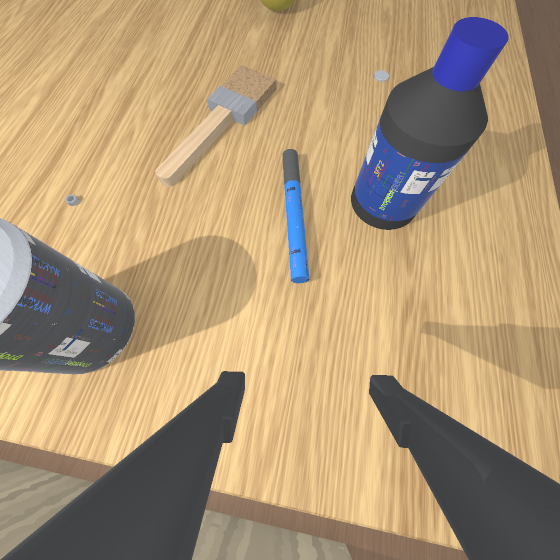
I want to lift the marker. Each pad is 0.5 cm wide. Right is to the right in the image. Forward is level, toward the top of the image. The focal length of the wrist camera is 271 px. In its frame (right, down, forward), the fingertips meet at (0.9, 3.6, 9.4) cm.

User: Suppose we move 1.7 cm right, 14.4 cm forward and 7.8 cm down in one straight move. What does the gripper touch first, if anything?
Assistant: Nothing

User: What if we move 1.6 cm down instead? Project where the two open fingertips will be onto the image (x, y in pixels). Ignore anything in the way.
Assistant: (249, 381) and (356, 384)
